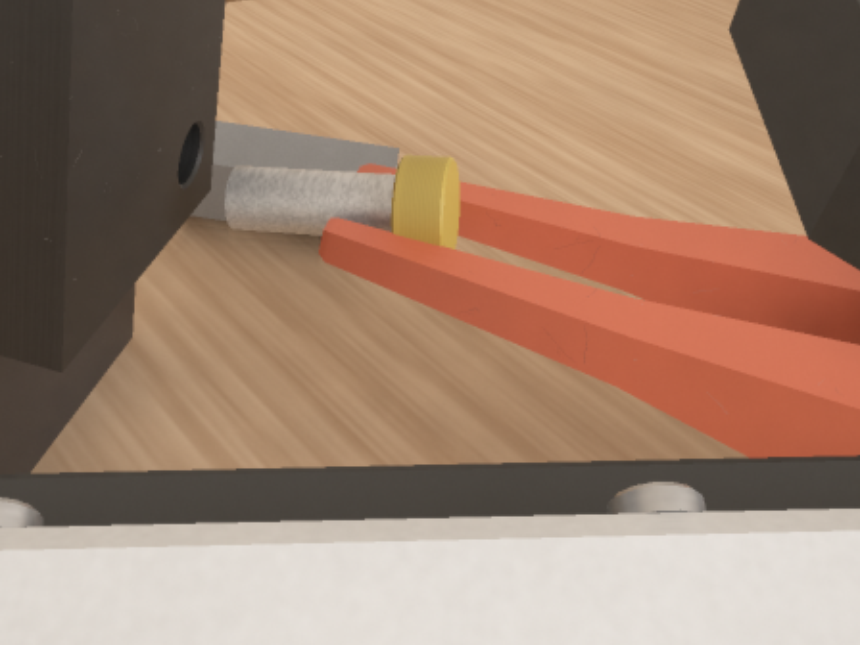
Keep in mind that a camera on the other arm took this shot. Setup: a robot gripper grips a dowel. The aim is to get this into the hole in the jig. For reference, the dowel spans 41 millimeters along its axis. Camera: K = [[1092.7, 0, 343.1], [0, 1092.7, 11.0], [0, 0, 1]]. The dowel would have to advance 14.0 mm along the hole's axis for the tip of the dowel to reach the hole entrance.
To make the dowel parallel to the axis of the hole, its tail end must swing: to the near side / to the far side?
far side
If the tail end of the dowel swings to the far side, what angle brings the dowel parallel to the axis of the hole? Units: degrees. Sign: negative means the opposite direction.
+5
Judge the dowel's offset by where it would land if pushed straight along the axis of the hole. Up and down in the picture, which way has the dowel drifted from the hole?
Down
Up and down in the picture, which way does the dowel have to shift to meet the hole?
Up
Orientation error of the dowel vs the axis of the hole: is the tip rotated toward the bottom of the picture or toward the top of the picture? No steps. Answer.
down
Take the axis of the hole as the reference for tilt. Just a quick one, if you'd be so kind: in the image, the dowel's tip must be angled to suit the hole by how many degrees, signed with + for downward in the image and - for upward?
-9°
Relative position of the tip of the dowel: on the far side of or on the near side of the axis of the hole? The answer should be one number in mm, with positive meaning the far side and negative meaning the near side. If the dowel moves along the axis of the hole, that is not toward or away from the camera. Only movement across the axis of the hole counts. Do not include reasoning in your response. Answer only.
-10.5
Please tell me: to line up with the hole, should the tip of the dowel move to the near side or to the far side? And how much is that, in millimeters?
far side, 10.5 mm
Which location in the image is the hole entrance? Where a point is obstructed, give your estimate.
(191, 154)
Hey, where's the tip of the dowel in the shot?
(236, 197)
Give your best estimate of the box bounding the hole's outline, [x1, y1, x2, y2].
[179, 124, 203, 185]
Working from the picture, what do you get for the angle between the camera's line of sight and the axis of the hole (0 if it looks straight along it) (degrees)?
72°
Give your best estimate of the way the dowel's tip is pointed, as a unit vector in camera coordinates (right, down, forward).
[-0.97, -0.02, 0.26]
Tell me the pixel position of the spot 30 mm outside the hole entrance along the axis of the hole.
(333, 187)
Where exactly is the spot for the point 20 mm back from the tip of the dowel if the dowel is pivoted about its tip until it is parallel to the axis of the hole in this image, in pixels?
(337, 221)
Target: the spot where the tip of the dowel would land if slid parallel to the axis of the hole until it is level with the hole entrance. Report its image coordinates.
(167, 181)
